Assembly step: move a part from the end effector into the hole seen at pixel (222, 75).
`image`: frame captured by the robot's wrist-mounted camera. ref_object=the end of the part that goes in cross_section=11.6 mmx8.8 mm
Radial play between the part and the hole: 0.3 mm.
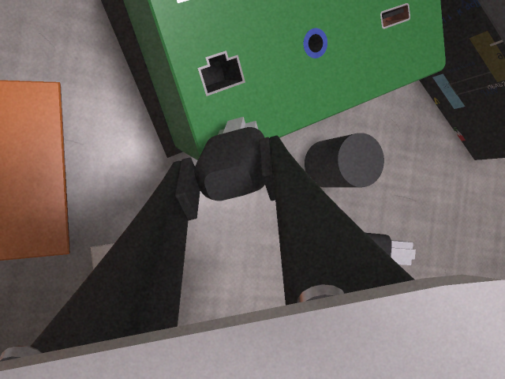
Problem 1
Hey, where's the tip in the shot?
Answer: (240, 135)

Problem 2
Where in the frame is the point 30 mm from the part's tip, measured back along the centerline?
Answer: (232, 169)

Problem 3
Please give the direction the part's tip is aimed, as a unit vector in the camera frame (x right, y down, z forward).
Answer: [0.05, -0.40, 0.92]

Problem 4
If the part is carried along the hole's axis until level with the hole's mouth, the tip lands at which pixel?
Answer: (233, 132)

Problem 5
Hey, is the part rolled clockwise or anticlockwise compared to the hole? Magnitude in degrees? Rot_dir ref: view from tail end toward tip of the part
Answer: Anticlockwise, 1°

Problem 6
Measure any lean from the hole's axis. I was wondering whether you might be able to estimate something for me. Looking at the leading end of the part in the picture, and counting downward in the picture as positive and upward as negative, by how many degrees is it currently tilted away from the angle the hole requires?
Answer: -13°

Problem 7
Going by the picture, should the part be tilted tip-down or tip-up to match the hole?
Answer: tip-down

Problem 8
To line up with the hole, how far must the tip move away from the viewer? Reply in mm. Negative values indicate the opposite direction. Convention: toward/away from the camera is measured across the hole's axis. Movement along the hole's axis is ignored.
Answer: -7.4

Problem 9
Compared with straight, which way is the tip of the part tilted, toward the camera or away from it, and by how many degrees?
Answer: Away from the camera, 26°

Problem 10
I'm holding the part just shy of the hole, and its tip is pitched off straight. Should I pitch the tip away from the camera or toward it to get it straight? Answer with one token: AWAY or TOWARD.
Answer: TOWARD

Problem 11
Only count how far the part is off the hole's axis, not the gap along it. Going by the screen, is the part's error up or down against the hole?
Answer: The error is down on the screen.
